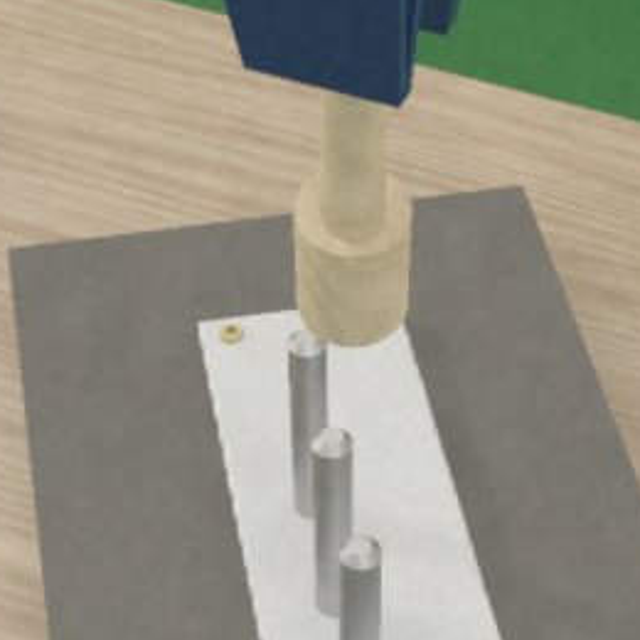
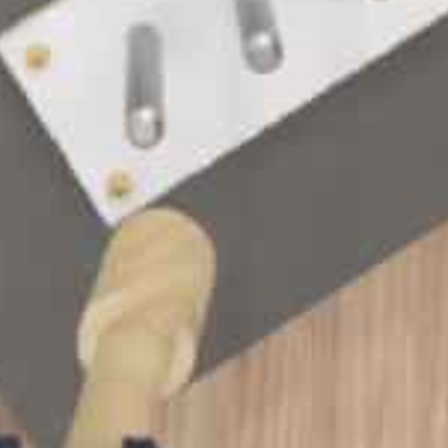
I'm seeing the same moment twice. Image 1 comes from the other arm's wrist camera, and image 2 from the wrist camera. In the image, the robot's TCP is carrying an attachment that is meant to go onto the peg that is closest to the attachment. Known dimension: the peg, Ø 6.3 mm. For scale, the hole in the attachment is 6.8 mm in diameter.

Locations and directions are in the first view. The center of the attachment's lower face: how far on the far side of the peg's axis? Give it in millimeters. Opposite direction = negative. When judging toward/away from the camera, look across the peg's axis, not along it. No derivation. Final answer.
2.5

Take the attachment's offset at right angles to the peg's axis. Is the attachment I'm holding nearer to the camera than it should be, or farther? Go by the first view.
It's farther than it should be.

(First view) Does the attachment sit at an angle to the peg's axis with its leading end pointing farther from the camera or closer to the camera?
farther

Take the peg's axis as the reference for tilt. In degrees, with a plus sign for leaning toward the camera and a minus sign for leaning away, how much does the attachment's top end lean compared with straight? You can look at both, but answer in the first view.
+11°
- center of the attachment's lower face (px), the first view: (352, 303)
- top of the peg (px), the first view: (360, 546)
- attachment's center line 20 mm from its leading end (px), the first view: (352, 201)
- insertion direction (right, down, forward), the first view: [-0.02, 0.66, 0.75]
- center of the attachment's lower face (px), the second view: (162, 259)
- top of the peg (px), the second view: (144, 132)
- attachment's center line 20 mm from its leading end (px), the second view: (133, 354)
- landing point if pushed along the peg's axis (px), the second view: (157, 120)
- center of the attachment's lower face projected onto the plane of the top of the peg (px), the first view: (352, 532)

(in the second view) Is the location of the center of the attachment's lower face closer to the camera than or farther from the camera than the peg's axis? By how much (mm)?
1.8 mm closer

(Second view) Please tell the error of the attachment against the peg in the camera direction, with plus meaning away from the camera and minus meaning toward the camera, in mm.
-1.8 mm

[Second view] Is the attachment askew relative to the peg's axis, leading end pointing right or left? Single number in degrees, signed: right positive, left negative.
11

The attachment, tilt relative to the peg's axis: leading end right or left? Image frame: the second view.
right

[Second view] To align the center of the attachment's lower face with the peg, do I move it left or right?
left

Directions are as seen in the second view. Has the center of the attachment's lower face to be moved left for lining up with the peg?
yes
